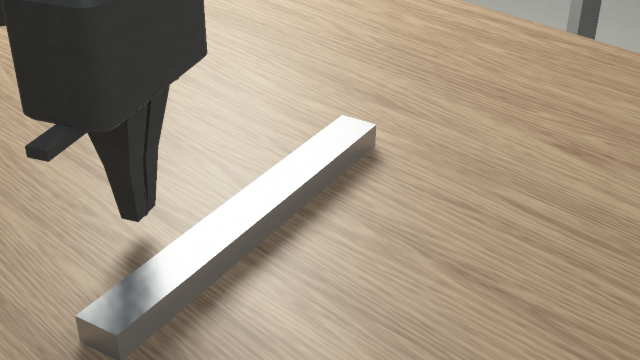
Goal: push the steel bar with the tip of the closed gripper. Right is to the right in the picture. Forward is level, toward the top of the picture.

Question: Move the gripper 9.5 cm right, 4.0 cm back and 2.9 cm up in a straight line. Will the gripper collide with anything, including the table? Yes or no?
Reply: No
